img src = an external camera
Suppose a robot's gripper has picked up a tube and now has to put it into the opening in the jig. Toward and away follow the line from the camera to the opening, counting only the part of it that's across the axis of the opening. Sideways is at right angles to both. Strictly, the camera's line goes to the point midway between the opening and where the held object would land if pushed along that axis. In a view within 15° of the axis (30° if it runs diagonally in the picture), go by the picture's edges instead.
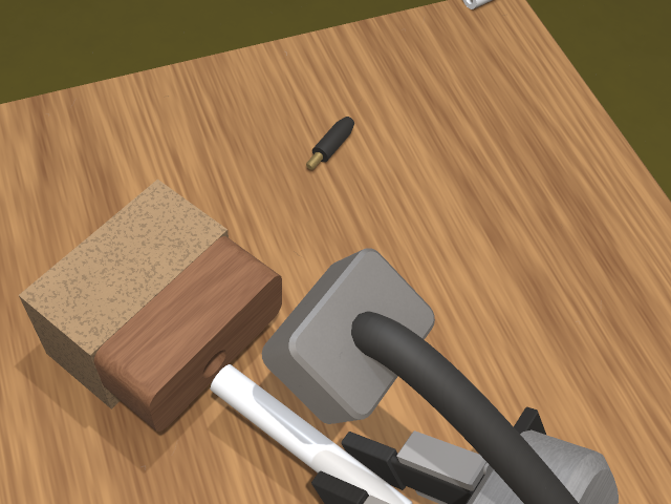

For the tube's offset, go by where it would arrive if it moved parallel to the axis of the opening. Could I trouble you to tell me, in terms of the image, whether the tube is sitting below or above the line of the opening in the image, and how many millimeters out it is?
Below, 3.0 mm

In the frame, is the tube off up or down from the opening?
down

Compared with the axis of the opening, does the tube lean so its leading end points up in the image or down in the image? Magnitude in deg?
1 degree down
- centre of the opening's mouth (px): [214, 364]
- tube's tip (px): [221, 377]
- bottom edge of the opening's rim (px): [203, 377]
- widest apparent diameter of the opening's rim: 35 px
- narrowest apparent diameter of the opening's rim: 12 px
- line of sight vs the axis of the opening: 69 degrees
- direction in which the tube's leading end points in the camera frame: [-0.79, -0.54, 0.29]
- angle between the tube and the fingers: 31 degrees
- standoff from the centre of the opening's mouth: 6.9 mm
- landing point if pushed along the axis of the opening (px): [209, 368]
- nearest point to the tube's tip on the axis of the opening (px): [225, 372]
